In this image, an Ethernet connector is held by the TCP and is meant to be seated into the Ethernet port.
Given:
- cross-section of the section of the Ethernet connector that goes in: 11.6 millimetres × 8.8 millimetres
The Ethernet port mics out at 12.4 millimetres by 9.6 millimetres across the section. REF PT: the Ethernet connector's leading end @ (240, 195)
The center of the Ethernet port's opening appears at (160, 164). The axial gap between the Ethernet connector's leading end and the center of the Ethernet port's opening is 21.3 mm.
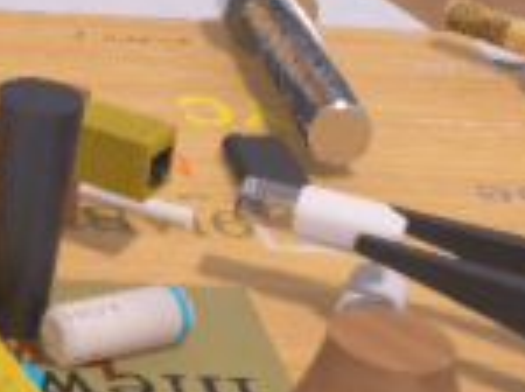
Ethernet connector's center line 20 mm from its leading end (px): (318, 216)
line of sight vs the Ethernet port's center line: 70 degrees
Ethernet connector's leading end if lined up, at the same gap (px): (236, 189)
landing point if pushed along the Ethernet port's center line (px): (164, 170)
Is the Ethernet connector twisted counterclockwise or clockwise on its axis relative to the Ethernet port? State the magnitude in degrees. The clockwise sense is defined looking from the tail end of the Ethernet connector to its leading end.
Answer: Hard to tell from this view: probably between 2 degrees clockwise and 34 degrees counterclockwise. I'd look again from closer, or from another side.
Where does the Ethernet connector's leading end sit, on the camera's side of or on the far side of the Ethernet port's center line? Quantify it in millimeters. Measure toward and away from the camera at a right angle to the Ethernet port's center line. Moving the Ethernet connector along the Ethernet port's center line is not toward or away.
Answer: Hard to tell from this view: somewhere between 0.0 mm and 12.0 mm to the far side. I'd look again from closer, or from another side.
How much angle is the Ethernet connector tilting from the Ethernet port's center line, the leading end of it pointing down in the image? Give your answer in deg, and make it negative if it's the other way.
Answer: 4
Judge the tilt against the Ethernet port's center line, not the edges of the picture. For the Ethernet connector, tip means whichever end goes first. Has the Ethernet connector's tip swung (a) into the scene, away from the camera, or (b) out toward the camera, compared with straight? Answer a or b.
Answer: b
